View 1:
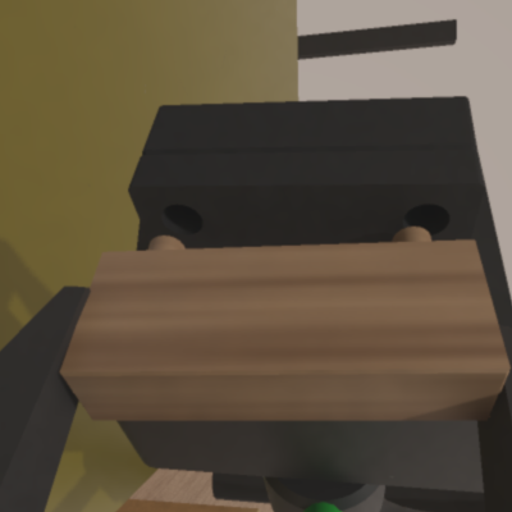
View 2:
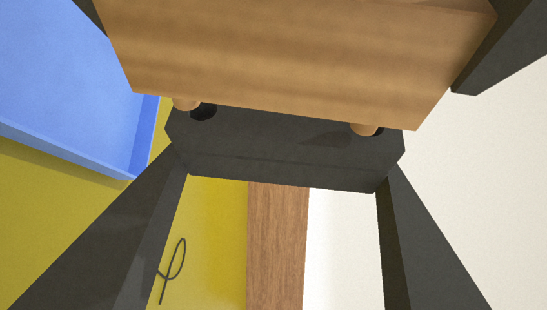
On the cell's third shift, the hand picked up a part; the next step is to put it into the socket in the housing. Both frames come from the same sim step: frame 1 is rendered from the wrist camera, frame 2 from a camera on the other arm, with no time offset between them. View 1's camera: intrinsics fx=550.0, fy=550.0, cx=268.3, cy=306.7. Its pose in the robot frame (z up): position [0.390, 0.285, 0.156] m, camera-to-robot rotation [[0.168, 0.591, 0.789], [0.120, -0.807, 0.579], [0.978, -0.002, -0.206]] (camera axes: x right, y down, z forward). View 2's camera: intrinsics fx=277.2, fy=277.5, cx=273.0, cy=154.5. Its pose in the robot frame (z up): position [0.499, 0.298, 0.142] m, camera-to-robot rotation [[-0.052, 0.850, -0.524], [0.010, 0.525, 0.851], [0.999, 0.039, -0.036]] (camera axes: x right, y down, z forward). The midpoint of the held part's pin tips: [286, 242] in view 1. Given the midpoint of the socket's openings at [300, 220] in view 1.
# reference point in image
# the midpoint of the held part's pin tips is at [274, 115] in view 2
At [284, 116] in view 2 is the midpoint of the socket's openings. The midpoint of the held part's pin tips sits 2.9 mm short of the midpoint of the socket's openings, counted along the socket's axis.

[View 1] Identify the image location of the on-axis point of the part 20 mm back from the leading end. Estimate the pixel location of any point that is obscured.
[282, 336]
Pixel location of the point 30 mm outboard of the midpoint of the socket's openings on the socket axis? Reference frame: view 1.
[283, 377]
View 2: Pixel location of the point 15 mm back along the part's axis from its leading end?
[280, 60]
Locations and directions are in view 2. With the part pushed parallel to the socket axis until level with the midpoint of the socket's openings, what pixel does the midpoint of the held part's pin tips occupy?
[274, 123]
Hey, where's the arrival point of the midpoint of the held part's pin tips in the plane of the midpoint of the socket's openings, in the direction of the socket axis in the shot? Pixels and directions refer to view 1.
[288, 230]
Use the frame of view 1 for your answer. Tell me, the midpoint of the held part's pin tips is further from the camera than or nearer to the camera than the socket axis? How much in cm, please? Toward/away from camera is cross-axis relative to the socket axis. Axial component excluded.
0.26 cm further
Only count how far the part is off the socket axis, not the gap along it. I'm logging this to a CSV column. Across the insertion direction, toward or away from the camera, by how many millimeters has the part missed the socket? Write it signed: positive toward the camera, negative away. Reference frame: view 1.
-2.6
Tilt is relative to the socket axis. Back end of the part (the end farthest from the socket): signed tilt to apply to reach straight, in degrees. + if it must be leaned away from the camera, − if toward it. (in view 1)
5°
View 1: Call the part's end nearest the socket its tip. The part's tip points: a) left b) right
a
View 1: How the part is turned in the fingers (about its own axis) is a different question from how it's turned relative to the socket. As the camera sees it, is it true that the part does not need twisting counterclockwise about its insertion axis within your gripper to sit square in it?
Yes
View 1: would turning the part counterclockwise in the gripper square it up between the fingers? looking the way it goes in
no
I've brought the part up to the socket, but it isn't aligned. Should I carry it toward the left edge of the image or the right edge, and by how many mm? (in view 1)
The right edge, 1.8 mm
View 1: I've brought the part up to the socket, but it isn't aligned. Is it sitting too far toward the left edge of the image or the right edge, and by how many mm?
The left edge, 1.8 mm
